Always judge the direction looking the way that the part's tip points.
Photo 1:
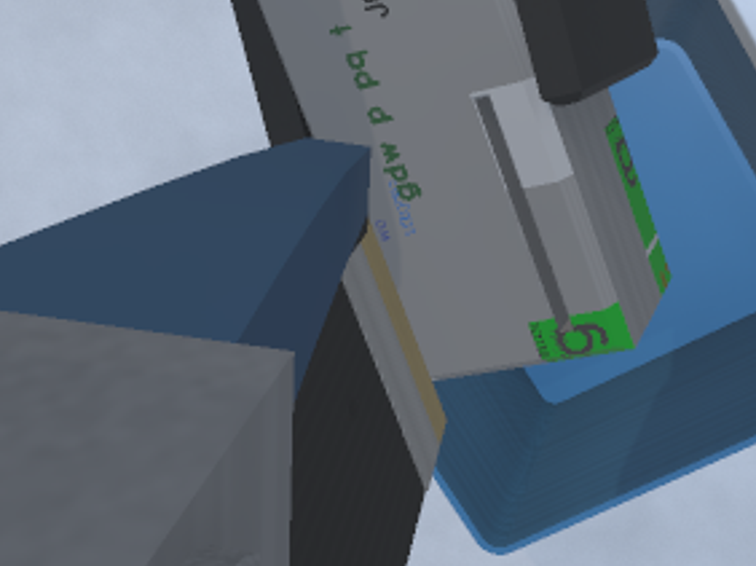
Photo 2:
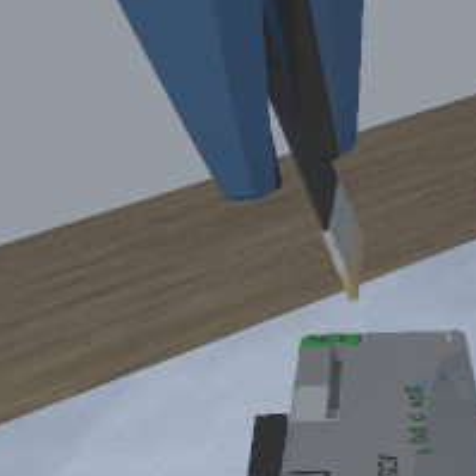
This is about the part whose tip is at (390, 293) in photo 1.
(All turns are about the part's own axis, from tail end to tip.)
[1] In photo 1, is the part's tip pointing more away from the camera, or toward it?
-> Away
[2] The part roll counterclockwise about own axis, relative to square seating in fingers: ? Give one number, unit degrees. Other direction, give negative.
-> 23
